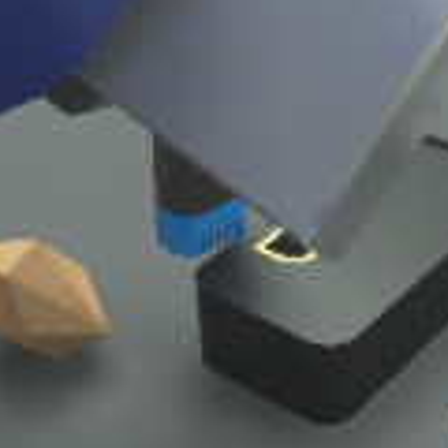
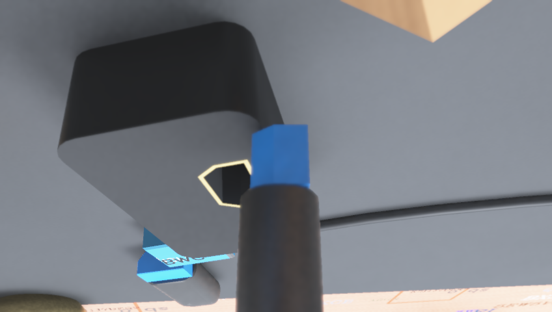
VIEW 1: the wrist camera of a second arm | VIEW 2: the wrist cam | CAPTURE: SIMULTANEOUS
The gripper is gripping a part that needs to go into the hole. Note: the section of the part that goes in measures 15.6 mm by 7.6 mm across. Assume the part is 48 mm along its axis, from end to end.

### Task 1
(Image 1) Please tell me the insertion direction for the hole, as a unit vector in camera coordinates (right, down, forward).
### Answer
[0.05, 0.74, 0.67]
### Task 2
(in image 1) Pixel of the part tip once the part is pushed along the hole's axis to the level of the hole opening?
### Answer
[208, 249]
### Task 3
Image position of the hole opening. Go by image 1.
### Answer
[307, 233]
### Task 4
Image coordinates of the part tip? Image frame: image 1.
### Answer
[207, 235]
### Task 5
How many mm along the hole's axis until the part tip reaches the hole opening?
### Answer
2.8 mm
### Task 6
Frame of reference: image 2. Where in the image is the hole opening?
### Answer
[234, 187]
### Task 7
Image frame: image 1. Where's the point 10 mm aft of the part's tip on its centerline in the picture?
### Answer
[207, 187]
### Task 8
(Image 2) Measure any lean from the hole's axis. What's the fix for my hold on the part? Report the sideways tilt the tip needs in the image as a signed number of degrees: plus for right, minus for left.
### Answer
-5°
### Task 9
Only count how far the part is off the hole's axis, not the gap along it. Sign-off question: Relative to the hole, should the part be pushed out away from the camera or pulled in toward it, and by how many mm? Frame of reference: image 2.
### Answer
Out away from the camera, 15.8 mm
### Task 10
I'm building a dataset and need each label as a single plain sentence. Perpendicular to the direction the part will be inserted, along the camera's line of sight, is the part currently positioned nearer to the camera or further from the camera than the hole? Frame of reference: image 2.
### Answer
It is positioned nearer to the camera.
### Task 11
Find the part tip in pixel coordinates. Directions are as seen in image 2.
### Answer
[279, 152]
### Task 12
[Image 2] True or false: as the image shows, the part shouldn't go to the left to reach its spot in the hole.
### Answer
False
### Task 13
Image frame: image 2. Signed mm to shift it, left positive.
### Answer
7.7 mm
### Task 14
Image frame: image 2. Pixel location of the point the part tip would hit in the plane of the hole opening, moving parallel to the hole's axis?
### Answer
[278, 136]
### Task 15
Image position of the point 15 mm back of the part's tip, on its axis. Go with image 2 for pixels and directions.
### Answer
[279, 250]
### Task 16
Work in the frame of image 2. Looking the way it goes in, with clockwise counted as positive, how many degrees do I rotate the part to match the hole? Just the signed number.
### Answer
-11
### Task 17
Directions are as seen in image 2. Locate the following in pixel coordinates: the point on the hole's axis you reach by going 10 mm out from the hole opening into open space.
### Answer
[236, 239]
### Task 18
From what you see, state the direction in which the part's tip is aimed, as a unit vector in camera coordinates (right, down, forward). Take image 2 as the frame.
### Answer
[0.00, -0.87, 0.50]
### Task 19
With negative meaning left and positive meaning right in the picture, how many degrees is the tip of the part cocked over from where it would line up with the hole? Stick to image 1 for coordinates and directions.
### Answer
-4°
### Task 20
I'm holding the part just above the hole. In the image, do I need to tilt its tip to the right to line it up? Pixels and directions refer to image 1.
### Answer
Yes
